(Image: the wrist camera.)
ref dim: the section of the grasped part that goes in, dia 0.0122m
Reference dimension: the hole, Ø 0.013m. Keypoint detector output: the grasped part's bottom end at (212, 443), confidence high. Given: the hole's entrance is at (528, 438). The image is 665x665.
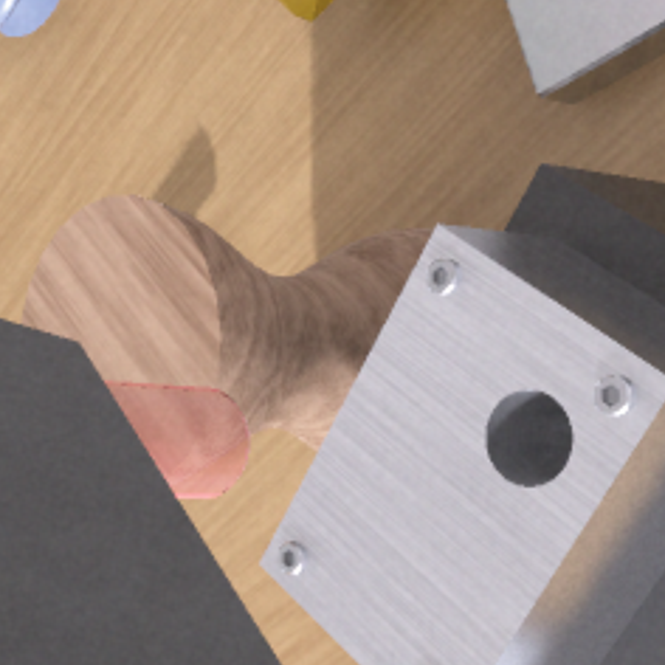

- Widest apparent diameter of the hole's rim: 98 px
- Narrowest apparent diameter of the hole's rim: 87 px
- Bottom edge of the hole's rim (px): (529, 487)
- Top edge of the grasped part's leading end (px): (212, 393)
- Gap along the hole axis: 58.2 mm
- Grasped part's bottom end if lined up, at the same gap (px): (212, 443)
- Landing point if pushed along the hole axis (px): (527, 438)

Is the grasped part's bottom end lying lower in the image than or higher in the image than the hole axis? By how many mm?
0.0 mm
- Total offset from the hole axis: 0.0 mm
